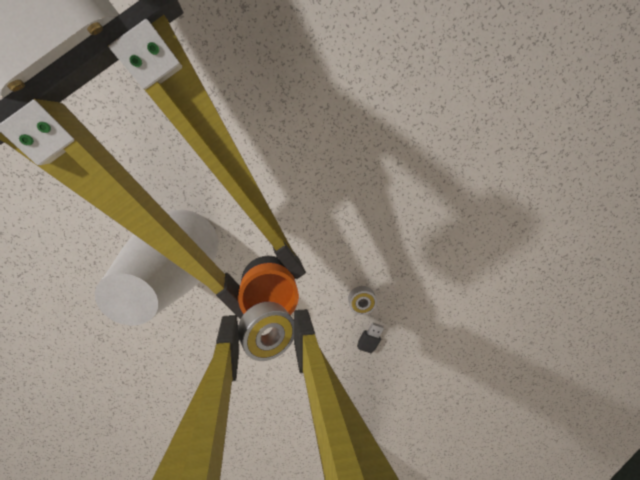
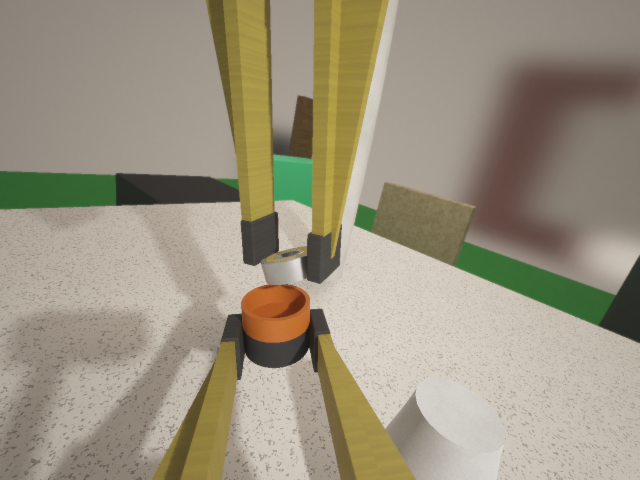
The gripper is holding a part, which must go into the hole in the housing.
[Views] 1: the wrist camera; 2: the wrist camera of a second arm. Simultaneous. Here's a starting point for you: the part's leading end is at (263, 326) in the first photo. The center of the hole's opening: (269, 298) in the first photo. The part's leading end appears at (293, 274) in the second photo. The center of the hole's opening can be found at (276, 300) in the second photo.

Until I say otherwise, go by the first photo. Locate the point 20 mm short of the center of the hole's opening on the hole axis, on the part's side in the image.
(270, 318)
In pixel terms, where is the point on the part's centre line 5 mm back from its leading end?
(267, 331)
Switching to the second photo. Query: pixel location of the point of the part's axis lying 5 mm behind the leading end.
(291, 263)
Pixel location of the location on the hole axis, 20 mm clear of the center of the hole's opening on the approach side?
(274, 258)
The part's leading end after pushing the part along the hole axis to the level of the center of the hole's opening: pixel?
(293, 291)
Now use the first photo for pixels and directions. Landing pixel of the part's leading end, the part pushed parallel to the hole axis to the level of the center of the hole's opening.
(263, 316)
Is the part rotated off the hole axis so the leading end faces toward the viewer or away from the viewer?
toward
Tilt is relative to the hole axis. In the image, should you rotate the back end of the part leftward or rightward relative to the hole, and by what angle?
Leftward, 18°
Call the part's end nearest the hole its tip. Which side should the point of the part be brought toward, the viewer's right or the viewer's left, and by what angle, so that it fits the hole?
The viewer's right, 18°
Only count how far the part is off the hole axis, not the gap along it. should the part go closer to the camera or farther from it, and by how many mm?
closer to the camera, 10 mm
